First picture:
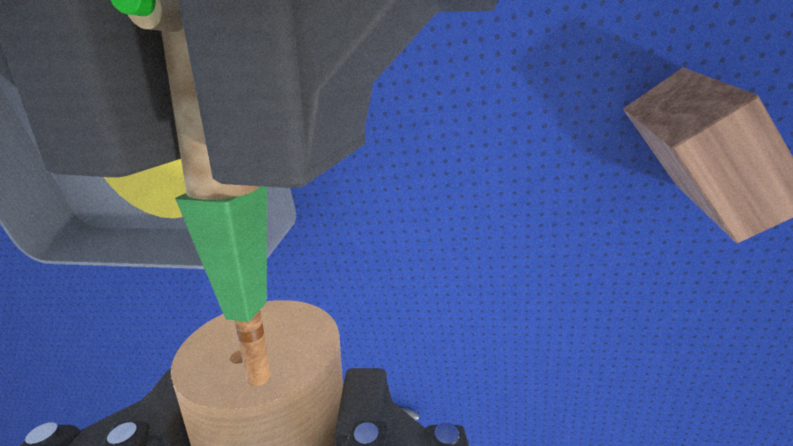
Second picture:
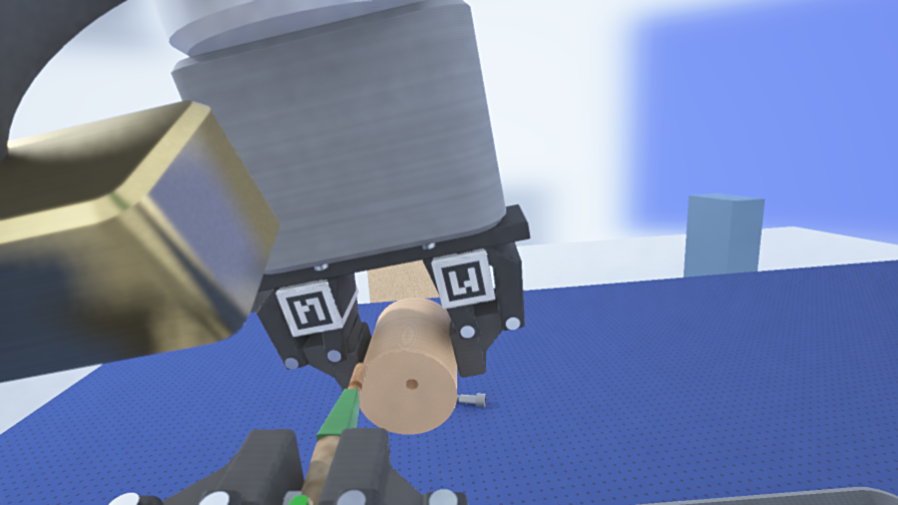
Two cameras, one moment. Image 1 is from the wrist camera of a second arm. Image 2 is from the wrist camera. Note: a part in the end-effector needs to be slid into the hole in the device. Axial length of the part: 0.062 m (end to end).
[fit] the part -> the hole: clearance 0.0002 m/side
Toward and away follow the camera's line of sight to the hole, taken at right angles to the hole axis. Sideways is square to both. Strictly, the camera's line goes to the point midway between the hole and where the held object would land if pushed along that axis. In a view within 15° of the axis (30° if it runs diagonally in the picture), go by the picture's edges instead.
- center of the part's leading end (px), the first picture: [258, 377]
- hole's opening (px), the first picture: [240, 356]
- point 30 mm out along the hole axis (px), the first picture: [212, 215]
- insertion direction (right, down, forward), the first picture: [0.00, 0.93, 0.38]
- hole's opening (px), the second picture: [411, 384]
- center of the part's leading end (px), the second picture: [361, 368]
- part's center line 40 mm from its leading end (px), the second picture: [321, 488]
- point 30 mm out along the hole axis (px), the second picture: [400, 460]
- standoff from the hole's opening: 9.3 mm
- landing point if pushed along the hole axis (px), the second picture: [367, 349]
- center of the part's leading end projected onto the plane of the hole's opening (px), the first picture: [267, 421]
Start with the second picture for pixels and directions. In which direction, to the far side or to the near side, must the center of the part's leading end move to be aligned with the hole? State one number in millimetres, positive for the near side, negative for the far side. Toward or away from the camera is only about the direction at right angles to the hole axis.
-9.3
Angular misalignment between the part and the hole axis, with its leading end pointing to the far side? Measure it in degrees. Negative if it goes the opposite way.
0
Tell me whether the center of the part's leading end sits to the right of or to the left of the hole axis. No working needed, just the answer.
left
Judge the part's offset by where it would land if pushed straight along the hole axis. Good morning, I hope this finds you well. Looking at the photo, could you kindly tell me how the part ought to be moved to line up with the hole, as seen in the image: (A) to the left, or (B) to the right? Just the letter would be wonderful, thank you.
B
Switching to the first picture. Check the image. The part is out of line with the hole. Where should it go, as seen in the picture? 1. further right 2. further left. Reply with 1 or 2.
2
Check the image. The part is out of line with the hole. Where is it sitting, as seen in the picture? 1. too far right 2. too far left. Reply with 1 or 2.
1
